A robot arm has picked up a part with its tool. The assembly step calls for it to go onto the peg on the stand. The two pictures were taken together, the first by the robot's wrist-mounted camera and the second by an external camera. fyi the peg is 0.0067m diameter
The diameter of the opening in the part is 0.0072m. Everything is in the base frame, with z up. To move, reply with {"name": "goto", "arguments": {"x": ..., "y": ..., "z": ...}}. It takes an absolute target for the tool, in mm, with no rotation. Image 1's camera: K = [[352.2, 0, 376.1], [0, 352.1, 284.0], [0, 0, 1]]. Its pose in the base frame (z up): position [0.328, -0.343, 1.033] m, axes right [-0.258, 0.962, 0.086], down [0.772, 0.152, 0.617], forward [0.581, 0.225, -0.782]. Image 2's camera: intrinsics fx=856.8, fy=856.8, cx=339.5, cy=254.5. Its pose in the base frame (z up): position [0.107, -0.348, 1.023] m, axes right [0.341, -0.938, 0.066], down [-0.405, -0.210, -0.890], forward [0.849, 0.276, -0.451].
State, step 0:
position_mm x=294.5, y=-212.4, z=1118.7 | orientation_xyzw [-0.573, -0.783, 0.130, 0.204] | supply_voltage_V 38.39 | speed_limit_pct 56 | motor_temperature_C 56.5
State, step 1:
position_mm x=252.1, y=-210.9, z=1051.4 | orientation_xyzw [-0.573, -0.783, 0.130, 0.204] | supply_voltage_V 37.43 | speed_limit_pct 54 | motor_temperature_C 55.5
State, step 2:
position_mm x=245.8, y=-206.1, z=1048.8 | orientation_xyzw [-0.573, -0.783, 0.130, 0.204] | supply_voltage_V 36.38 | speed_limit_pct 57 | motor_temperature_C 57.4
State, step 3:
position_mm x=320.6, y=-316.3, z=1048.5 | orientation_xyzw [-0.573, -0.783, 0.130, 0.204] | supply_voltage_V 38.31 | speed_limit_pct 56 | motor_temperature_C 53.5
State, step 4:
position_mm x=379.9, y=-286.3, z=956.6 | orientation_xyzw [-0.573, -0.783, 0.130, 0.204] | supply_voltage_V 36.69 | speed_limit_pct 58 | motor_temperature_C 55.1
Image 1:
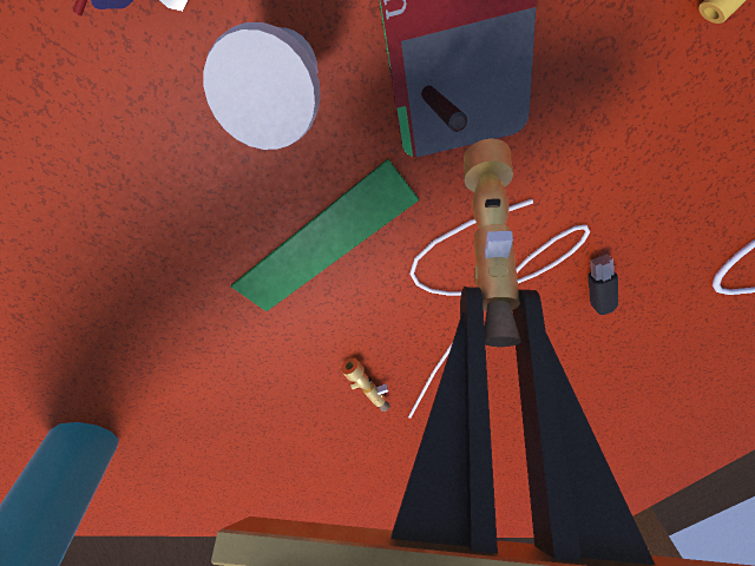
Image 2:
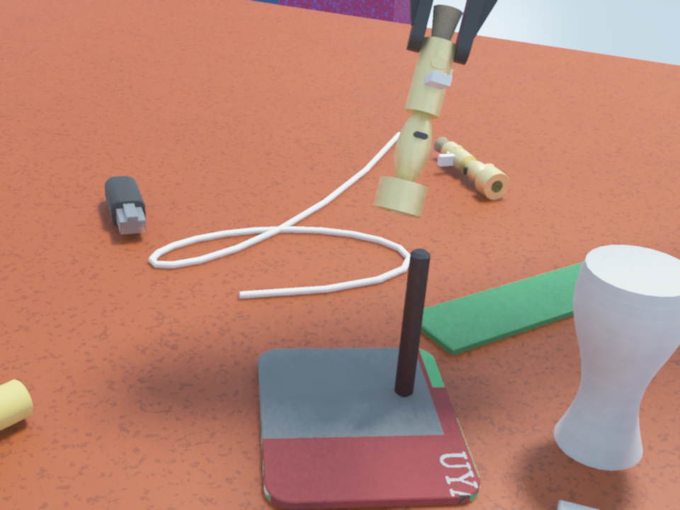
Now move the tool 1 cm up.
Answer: {"name": "goto", "arguments": {"x": 379.9, "y": -286.3, "z": 966.6}}

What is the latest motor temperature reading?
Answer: 55.1 C

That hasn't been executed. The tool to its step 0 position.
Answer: {"name": "goto", "arguments": {"x": 294.5, "y": -212.4, "z": 1118.7}}
